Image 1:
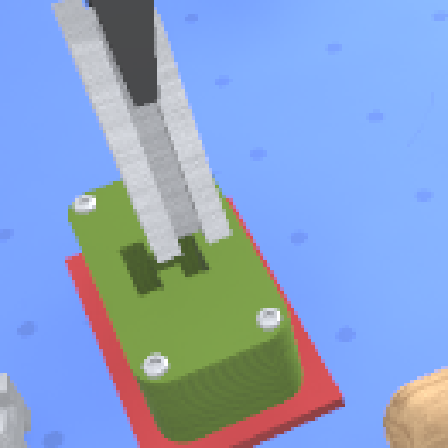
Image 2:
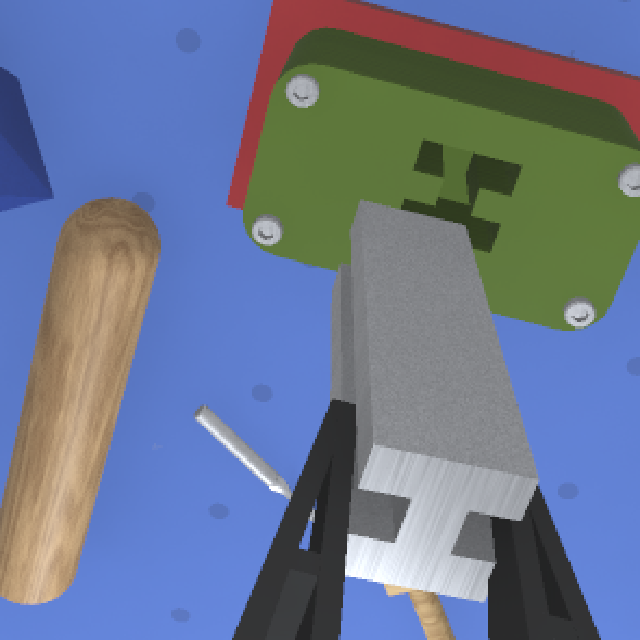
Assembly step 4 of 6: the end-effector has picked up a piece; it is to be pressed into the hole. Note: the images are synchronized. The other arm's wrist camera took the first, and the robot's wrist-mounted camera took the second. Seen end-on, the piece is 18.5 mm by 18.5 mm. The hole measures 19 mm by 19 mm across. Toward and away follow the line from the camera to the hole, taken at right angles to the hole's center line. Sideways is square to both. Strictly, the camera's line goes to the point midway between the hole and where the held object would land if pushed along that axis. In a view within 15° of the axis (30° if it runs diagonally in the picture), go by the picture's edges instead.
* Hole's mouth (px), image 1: (163, 259)
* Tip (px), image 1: (184, 226)
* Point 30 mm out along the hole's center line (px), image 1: (133, 174)
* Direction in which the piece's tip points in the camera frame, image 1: [0.11, 0.67, 0.73]
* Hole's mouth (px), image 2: (457, 197)
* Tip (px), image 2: (397, 259)
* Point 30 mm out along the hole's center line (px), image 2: (464, 279)
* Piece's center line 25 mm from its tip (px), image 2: (408, 343)
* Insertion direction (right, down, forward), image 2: [0.07, -0.36, 0.93]
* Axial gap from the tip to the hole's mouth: 17.2 mm
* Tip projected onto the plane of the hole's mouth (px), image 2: (399, 214)
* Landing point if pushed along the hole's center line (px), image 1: (199, 273)
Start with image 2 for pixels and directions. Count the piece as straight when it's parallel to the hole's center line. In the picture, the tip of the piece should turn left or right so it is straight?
right
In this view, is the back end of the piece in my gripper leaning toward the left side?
No
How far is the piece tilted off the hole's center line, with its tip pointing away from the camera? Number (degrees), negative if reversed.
0
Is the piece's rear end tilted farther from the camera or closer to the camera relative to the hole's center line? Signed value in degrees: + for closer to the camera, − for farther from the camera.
0
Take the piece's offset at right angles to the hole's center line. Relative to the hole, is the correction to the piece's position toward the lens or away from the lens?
Toward the lens
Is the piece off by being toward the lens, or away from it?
Away from the lens, 3.5 mm.
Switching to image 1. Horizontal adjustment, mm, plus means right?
-7.4 mm
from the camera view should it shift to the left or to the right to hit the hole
to the left
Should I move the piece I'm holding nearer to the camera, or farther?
I should move it farther.
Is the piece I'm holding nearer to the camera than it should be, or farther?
It's nearer than it should be.
